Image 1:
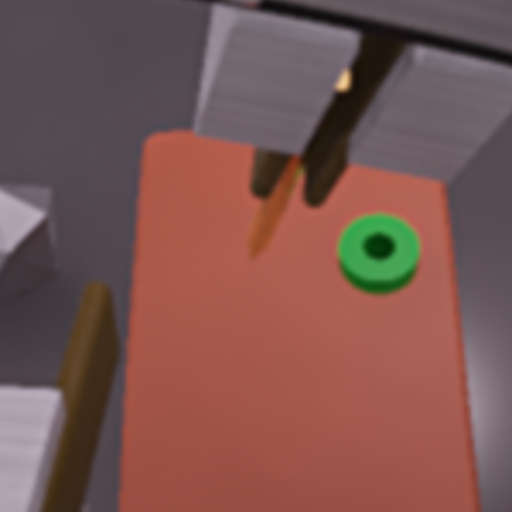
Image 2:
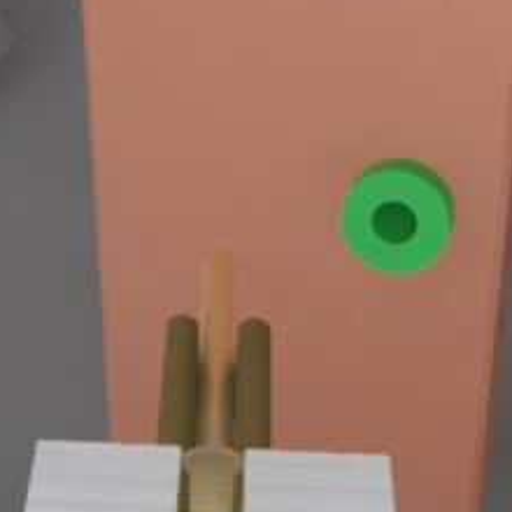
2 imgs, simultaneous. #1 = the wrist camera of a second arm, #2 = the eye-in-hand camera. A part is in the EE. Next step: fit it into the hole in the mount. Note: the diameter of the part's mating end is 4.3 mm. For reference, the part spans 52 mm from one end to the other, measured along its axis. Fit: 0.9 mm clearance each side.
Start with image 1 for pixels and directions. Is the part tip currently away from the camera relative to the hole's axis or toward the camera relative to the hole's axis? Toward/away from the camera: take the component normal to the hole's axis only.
Toward

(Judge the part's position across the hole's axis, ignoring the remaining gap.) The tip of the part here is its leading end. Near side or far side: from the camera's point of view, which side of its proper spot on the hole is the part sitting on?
Near side

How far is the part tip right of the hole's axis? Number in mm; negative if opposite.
-22.4

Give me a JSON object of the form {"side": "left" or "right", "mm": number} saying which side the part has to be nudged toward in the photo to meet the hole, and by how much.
{"side": "right", "mm": 22.4}

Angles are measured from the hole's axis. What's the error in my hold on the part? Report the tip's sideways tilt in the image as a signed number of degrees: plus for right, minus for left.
-16.3°

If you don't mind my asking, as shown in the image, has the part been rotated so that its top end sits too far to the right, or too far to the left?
Its top end sits 16.3° too far to the right.

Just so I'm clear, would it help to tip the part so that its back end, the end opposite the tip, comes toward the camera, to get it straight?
No
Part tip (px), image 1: (251, 258)
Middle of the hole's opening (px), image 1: (379, 246)
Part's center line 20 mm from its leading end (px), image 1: (277, 194)
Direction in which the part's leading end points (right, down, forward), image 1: [-0.27, 0.46, 0.84]
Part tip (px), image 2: (222, 247)
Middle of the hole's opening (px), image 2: (394, 222)
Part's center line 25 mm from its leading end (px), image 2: (217, 345)
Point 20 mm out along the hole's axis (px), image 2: (362, 287)
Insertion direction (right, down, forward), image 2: [0.31, -0.46, 0.83]
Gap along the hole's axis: 4.2 mm
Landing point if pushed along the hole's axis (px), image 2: (231, 234)
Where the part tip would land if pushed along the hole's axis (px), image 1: (253, 272)

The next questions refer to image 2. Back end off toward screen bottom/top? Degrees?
Toward screen bottom, 2.8°
